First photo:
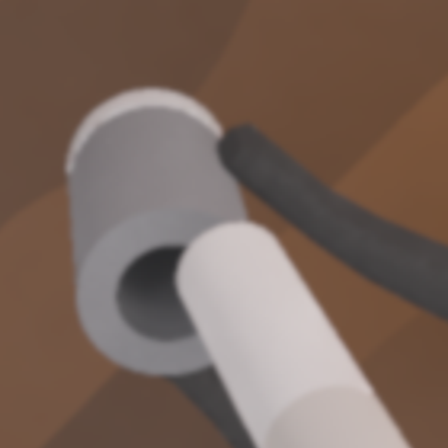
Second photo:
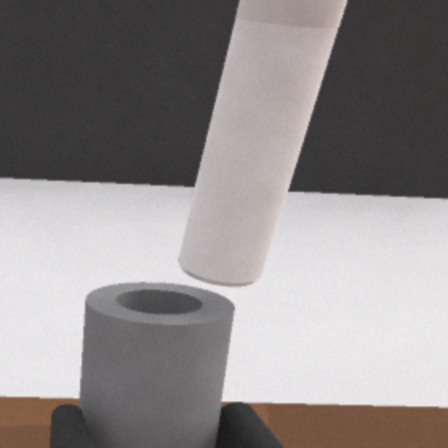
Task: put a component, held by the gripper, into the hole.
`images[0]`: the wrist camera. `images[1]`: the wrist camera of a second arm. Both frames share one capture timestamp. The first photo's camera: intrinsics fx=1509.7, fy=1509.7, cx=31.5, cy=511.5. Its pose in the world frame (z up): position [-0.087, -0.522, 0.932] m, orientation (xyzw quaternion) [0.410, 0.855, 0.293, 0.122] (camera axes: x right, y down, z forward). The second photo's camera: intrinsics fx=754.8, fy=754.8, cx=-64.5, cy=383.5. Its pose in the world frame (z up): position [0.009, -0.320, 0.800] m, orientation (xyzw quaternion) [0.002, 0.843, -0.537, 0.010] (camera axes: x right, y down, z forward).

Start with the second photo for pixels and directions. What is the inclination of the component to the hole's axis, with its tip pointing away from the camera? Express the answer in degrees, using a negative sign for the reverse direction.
7
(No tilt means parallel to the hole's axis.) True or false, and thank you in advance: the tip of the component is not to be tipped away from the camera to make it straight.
True
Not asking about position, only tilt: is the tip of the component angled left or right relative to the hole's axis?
left
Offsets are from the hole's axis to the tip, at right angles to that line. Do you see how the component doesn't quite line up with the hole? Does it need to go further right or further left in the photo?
It needs to go further left.
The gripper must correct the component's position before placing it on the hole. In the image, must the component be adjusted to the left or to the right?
To the left
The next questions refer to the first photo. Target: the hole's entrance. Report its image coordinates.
(170, 294)
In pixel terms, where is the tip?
(227, 268)
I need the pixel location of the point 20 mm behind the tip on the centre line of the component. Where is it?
(275, 351)
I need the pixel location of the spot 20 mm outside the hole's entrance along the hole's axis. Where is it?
(184, 372)
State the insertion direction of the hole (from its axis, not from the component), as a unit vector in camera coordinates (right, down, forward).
[-0.01, -0.59, 0.81]
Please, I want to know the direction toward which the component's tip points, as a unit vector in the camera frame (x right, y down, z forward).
[-0.17, -0.61, 0.78]
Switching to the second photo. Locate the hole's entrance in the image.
(158, 301)
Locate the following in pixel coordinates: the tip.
(217, 271)
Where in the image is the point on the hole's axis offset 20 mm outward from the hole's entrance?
(170, 180)
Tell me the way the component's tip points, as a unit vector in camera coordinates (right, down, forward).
[-0.06, 0.85, 0.53]
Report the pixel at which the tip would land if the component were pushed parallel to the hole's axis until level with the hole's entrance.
(213, 302)
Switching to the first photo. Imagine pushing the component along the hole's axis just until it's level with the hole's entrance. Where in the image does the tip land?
(222, 249)
